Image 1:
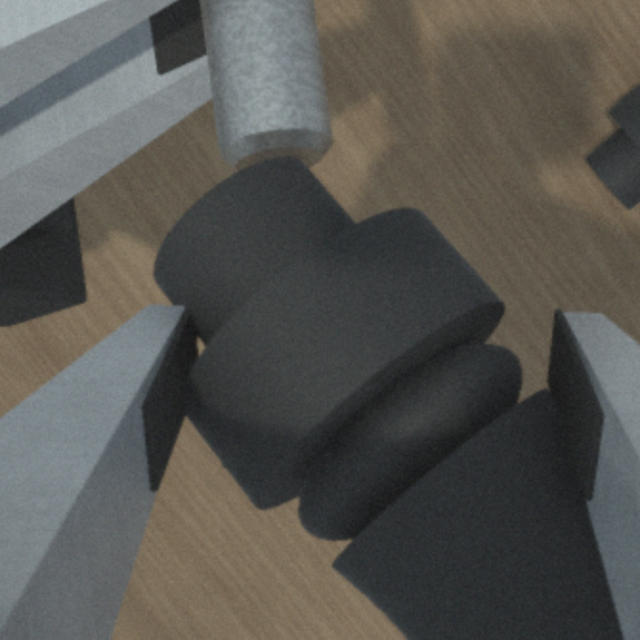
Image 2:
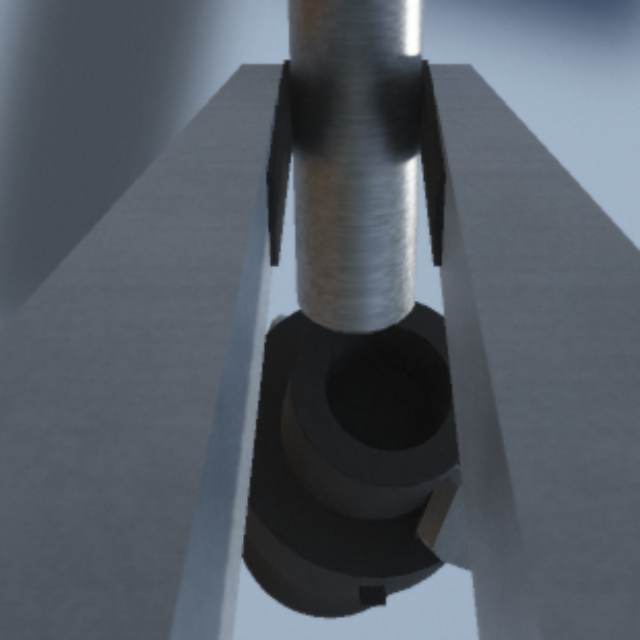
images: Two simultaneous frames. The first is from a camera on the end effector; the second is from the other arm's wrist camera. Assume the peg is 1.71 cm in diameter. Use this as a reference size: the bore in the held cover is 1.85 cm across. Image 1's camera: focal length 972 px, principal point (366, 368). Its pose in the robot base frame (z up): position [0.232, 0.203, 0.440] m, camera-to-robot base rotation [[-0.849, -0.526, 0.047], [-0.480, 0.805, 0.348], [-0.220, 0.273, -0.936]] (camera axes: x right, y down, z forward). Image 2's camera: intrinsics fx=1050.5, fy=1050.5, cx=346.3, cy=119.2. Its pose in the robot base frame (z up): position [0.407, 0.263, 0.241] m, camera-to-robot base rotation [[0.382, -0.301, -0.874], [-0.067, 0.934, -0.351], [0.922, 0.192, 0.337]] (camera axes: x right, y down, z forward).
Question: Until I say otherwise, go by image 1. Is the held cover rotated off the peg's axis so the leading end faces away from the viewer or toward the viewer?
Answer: Away

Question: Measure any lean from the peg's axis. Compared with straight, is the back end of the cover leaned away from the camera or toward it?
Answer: Toward the camera

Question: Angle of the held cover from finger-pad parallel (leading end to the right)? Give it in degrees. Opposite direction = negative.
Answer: -40

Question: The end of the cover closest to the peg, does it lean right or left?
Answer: It leans left.
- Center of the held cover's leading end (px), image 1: (232, 225)
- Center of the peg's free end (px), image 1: (278, 162)
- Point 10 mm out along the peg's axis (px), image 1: (287, 227)
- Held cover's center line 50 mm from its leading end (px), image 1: (448, 488)
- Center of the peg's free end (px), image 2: (356, 307)
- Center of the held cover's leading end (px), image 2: (389, 385)
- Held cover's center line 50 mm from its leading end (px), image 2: (345, 479)
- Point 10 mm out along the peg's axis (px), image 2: (356, 363)
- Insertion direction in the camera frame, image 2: [-0.01, -0.91, -0.42]
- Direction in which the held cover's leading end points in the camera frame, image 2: [0.13, -0.55, -0.83]
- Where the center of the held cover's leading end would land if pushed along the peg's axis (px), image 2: (389, 335)
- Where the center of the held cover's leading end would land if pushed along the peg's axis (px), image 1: (224, 168)
